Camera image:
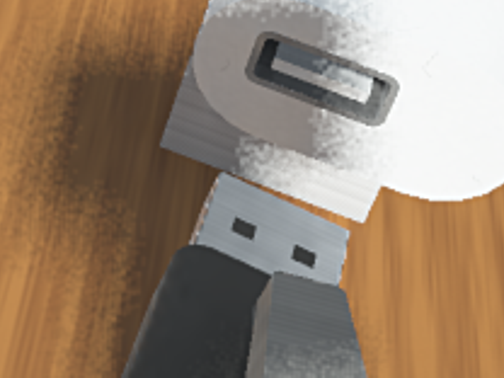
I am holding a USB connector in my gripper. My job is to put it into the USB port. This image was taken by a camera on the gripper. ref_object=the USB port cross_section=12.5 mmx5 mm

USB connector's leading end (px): (276, 218)
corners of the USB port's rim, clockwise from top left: (266, 36), (392, 83), (375, 121), (251, 74)
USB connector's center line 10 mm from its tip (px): (253, 297)
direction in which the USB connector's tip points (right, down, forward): [0.20, -0.37, 0.91]
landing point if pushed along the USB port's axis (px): (314, 82)
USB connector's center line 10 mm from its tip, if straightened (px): (250, 308)
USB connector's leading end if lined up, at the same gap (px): (283, 215)

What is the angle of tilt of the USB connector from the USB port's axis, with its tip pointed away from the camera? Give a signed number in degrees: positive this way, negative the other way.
+6.8

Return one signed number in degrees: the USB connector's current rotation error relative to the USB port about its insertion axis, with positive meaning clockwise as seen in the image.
4.2

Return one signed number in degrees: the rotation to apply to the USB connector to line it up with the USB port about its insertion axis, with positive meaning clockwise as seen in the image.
-4.2

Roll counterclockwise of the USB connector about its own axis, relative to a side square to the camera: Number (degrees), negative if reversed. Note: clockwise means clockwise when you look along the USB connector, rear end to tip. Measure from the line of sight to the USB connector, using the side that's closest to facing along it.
-9.0

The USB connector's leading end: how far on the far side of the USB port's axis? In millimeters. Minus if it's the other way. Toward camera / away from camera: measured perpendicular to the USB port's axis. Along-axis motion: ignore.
+1
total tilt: 6.8 deg
